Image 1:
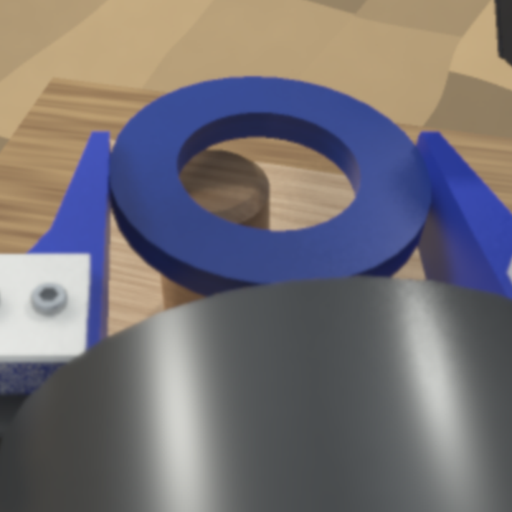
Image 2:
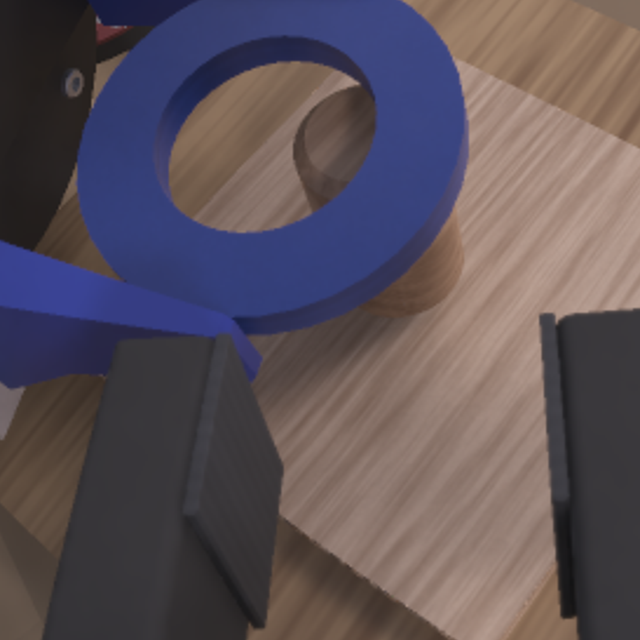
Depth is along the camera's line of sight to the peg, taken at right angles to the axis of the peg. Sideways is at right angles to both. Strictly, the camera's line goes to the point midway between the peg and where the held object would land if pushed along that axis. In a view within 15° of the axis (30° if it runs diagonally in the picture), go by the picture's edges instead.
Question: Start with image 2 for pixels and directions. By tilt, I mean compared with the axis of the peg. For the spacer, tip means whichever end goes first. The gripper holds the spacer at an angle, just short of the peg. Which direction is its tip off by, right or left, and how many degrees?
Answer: Right, 3 degrees
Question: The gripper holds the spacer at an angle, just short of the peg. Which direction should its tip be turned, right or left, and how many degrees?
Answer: Left, 3 degrees
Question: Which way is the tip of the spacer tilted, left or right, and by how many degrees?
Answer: Right, 3 degrees
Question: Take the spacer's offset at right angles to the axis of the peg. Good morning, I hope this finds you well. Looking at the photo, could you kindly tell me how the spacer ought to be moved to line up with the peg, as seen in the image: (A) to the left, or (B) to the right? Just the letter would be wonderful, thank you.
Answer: B
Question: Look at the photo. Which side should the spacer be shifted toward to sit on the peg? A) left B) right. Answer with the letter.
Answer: B
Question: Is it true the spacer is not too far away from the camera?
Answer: Yes
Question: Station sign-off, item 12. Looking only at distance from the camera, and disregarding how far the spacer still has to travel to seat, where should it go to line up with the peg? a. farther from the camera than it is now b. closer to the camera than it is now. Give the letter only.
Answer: a
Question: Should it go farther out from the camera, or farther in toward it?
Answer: Farther out from the camera, 1.8 mm.
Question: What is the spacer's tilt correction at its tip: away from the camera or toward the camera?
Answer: The tip needs 4° toward the camera.
